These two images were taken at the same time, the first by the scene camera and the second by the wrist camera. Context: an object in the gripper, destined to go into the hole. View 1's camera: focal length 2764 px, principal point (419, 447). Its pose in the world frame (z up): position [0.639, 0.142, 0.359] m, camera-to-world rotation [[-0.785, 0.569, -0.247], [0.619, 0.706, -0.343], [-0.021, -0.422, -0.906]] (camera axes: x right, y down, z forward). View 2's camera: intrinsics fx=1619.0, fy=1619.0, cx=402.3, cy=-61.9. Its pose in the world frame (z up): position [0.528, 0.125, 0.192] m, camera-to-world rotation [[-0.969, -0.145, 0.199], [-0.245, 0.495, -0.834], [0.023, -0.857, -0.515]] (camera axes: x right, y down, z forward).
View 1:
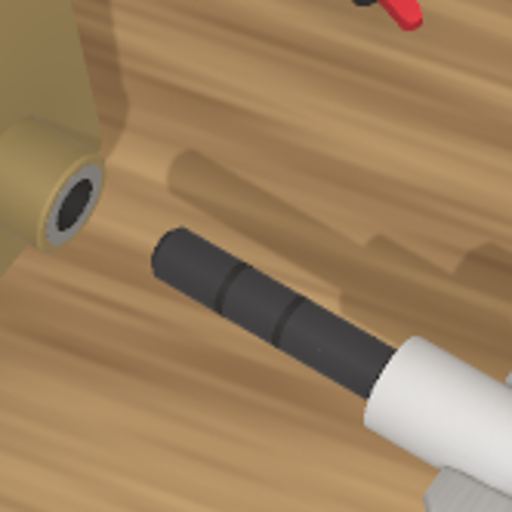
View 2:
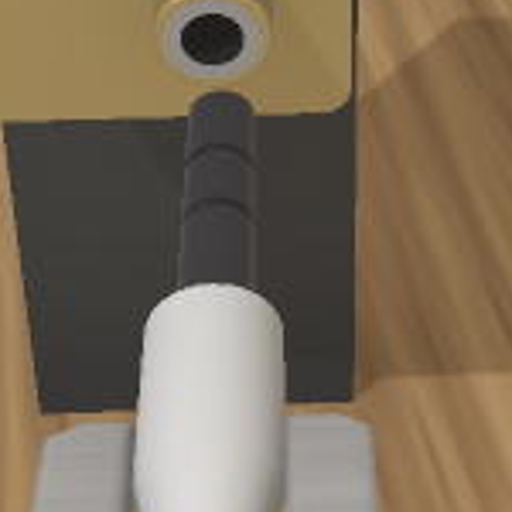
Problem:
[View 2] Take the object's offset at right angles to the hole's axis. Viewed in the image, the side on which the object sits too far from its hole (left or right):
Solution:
Right
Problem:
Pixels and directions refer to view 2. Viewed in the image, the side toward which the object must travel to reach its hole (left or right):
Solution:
Left
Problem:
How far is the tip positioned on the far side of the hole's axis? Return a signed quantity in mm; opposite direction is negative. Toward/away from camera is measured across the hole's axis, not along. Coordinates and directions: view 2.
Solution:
0.8
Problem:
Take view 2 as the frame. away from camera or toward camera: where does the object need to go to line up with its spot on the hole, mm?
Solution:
toward camera, 0.8 mm
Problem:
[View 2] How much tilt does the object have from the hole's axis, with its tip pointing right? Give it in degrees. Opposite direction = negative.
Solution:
0
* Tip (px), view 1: (162, 248)
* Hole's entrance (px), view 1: (74, 204)
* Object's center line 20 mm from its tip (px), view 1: (315, 336)
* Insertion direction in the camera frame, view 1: [-0.84, -0.49, 0.25]
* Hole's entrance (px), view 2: (212, 39)
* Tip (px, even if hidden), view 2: (221, 111)
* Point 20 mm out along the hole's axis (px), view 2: (207, 163)
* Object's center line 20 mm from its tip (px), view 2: (217, 251)
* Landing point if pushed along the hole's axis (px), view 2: (224, 45)
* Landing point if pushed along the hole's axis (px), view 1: (81, 201)
